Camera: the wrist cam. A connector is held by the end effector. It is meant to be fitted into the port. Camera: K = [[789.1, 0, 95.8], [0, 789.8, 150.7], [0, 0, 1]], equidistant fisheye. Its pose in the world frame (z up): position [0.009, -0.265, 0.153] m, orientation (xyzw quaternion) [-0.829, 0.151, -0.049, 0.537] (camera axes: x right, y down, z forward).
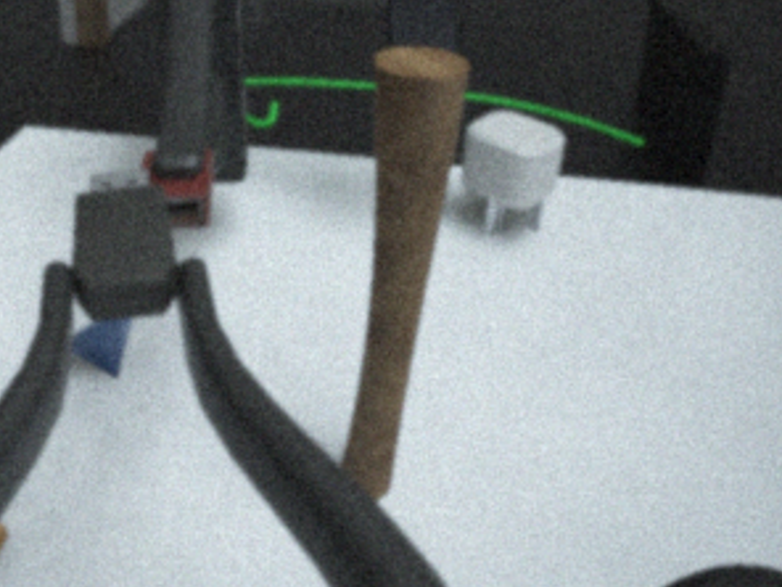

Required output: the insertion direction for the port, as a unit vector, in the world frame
[0.47, 0.88, 0.01]
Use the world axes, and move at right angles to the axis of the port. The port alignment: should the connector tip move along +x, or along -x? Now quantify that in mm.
+x, 9 mm
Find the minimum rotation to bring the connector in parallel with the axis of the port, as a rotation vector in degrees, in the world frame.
[1, 0, -10]
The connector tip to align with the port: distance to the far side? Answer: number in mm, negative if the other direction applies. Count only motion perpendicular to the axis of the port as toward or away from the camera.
6
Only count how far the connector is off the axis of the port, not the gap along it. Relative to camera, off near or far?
Near
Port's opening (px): (171, 212)
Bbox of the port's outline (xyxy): [141, 201, 200, 222]
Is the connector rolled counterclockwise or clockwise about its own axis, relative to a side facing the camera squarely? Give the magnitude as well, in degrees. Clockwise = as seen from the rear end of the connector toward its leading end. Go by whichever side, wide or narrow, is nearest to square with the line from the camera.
Counterclockwise, 3°
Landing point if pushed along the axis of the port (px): (121, 173)
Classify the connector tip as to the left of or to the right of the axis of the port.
Left
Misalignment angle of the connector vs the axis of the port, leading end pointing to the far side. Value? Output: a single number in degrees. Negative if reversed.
4
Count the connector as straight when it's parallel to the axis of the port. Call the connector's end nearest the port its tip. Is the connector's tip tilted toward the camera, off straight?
No.
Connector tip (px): (119, 180)
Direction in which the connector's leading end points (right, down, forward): [0.00, -0.41, 0.91]
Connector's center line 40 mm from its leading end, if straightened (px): (83, 291)
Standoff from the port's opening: 3 mm
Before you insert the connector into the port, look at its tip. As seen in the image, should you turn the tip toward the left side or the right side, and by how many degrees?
The right side, 10 degrees
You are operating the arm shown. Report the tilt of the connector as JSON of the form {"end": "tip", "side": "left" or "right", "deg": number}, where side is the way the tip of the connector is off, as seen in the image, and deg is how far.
{"end": "tip", "side": "left", "deg": 10}
